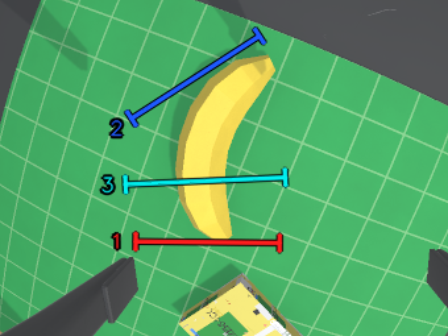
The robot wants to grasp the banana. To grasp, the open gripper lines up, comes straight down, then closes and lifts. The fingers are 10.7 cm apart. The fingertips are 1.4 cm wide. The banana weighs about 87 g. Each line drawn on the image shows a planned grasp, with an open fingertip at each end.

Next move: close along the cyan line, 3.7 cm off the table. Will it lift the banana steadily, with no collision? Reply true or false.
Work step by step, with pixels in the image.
Open fingertips: (125, 184) and (285, 177)
Way in: clear.
Between the pads: nothing. They close 0.6 cm short of it.
Answer: false
